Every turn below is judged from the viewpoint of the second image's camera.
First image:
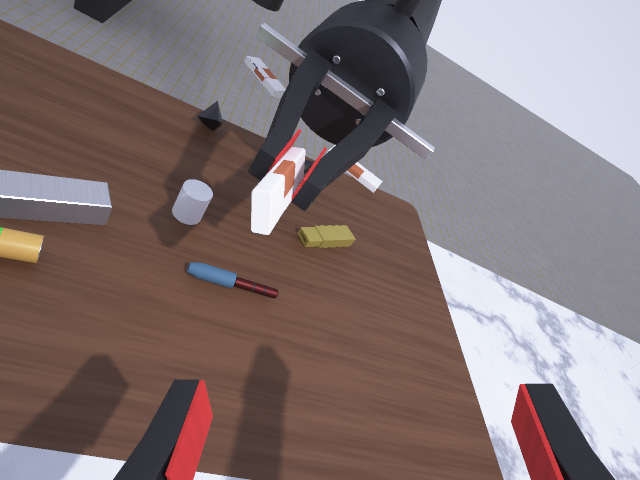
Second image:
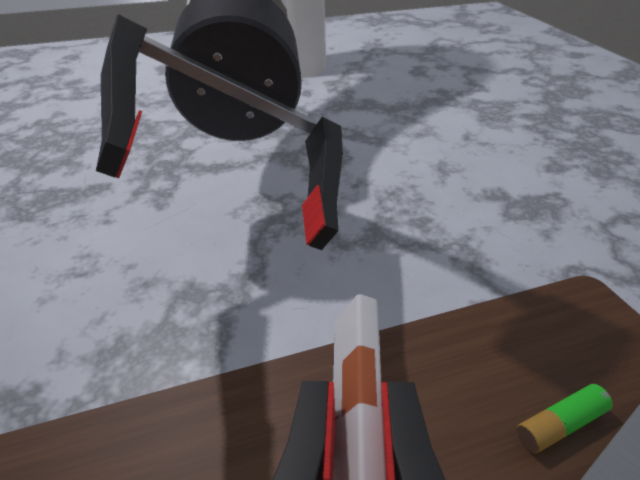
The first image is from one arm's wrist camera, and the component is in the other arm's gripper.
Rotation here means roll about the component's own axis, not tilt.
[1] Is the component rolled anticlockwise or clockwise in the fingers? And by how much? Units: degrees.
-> clockwise, 28 degrees
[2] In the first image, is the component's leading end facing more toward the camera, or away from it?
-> toward
